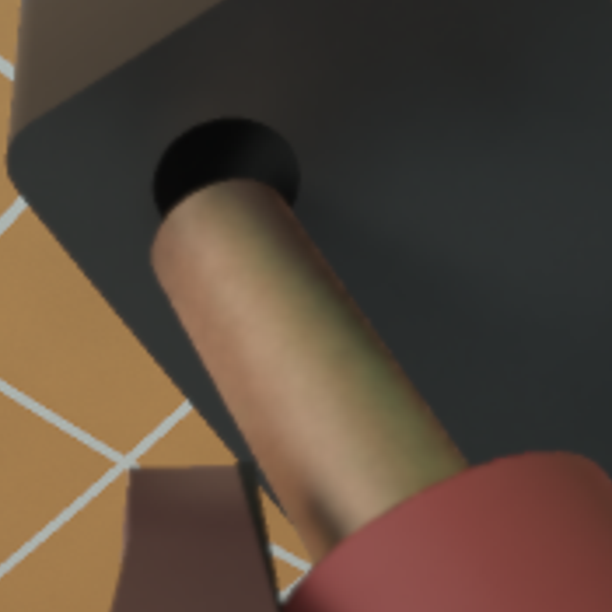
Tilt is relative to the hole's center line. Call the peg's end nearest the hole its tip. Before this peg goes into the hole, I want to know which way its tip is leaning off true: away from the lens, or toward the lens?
Toward the lens
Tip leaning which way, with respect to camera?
Toward the camera.
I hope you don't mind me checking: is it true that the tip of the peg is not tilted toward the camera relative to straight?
No
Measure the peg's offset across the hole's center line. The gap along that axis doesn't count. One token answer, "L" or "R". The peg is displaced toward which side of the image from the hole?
L
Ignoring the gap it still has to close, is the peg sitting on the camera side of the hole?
No
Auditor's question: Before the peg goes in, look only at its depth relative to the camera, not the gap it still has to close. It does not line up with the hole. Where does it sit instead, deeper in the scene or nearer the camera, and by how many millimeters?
Deeper in the scene, 2.4 mm
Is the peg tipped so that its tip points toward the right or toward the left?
Its tip points toward the left.
